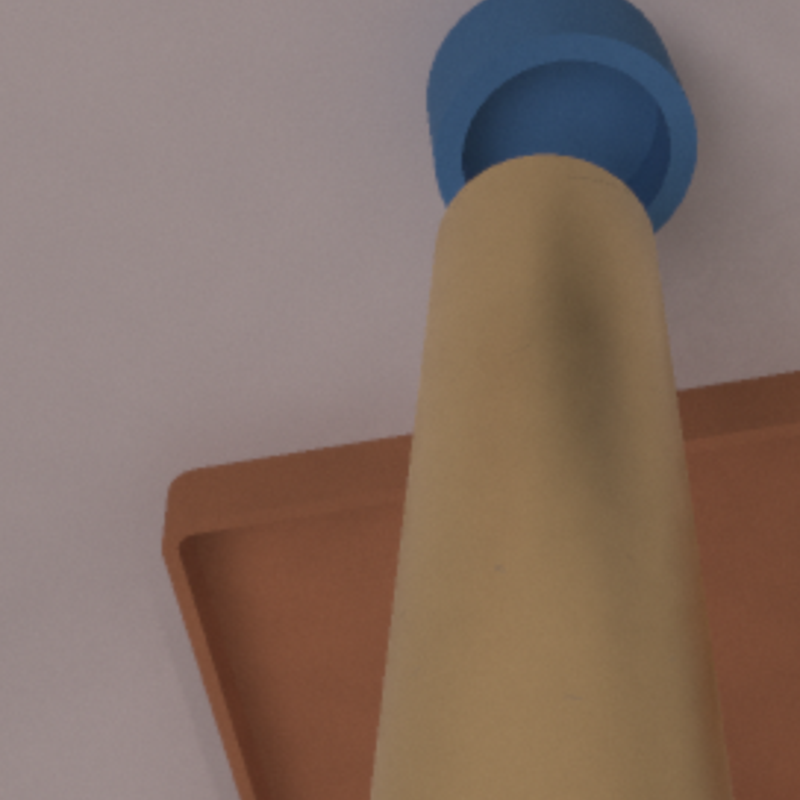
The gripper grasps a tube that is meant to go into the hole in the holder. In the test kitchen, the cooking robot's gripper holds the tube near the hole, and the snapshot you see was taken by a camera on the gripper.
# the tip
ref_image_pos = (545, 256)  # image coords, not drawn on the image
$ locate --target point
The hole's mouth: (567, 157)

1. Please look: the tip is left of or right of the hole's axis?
Left
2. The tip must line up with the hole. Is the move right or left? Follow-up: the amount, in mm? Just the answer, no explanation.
Right, 5.6 mm
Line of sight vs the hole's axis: 28°
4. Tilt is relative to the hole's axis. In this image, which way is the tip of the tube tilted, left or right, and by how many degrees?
Right, 5 degrees
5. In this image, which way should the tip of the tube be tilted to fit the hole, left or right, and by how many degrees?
Left, 5 degrees
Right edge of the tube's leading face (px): (653, 233)
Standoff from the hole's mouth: 25.5 mm
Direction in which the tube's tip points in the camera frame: [-0.01, -0.48, 0.88]
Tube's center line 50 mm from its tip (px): (548, 499)
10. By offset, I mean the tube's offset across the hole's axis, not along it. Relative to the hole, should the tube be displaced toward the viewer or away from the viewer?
Away from the viewer
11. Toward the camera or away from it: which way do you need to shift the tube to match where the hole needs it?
Away
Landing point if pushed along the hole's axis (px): (523, 157)
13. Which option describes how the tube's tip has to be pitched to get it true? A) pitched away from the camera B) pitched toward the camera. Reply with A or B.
B
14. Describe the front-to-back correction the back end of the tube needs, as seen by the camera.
Leaning away from the camera
